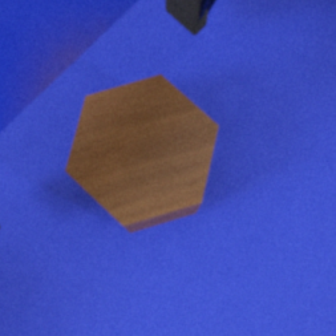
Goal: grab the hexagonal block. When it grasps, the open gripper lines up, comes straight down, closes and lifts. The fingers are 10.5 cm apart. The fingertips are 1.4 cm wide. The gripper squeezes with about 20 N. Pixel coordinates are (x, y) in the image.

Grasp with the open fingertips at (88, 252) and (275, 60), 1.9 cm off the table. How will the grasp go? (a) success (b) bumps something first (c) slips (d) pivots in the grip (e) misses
a
